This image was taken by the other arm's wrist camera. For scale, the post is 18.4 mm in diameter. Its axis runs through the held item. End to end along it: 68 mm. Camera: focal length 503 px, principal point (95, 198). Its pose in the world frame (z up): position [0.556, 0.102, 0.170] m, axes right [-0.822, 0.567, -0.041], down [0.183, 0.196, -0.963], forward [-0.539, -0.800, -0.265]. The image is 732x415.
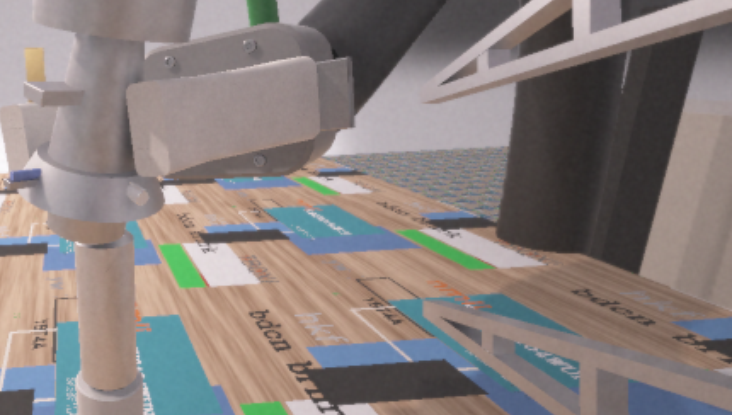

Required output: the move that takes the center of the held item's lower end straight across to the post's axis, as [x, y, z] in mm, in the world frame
[-7.8, -2.5, 0.0]

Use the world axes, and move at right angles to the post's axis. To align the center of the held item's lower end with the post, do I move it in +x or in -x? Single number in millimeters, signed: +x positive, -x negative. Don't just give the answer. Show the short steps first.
Move right ≈ 5.1 mm, along [-0.83, 0.56, 0.00]
Move away from the camera ≈ 6.3 mm, along [-0.56, -0.83, 0.00]
x: 5.1 × -0.83 + 6.3 × -0.56 = -7.8 mm
Final answer: -7.8

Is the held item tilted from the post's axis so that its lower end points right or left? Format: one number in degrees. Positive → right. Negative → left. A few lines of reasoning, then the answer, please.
Lower end at (86, 225)
50 mm back along its center line: (108, 49)
If it were straight, that would be at (77, 46)
The difference has a component of 30.7 px right
At about 3.88 px/mm, that's 30.7 / 3.88 = 7.9 mm
Its top leans asin(7.9 / 50) = 9° that way, so its lower end points left
Final answer: -9

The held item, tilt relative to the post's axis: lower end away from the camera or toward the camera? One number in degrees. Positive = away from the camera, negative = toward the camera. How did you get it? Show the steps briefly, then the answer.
If it were straight, the held item would be seen about 72° from end-on
It's seen about 63° from end-on
Its top leans 72 - 63 = 9° toward the camera, so its lower end points away from the camera
Final answer: +9

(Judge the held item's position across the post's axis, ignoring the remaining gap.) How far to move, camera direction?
6.3 mm away from the camera.

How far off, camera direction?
6.3 mm too close to the camera.

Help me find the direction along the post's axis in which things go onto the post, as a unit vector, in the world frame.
[0.00, 0.00, -1.00]

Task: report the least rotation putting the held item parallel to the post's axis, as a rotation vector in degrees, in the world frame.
[12, 3, 0]

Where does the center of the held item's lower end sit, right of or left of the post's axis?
Left

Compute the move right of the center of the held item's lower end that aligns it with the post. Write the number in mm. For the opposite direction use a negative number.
+5.1

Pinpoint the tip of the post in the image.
(103, 231)

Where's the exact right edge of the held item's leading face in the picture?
(124, 229)

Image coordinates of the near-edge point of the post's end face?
(104, 240)

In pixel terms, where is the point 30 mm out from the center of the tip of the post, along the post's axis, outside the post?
(99, 134)

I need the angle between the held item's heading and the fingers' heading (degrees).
92 deg

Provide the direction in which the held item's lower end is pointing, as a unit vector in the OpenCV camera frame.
[-0.12, 0.91, 0.40]

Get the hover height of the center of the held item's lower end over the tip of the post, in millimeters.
4.4 mm

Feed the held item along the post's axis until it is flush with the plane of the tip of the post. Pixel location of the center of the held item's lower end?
(86, 239)

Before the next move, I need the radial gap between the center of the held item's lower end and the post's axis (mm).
8.1 mm
